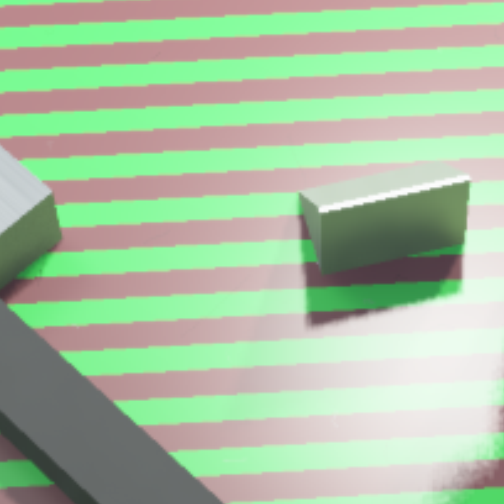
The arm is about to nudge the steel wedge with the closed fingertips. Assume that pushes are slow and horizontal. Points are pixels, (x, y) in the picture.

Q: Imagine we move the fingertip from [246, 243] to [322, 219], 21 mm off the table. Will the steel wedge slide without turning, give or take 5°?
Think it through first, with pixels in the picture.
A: In the picture, it goes mostly right.
The center of mass is at [385, 208]. Projected to the push's height, it's at [385, 199].
The push's line passes through the center of mass.
Pushing right, through the center of mass, slides it with almost no turn.
Answer: Yes.
